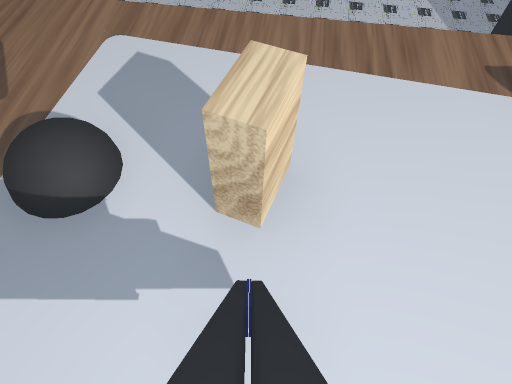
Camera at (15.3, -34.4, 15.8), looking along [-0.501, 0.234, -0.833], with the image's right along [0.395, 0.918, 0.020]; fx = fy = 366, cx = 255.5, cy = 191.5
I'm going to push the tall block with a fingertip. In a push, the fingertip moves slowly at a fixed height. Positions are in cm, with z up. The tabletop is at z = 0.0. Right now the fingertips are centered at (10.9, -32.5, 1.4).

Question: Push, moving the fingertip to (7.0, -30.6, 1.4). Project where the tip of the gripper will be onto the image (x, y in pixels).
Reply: (254, 201)

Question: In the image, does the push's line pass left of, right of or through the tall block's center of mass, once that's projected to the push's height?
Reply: Through it

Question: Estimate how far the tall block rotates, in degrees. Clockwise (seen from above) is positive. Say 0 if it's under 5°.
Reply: 0

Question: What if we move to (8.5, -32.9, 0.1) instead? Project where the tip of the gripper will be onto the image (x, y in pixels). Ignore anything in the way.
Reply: (221, 257)

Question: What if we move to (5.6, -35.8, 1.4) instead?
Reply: (138, 212)

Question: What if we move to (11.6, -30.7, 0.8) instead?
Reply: (295, 295)
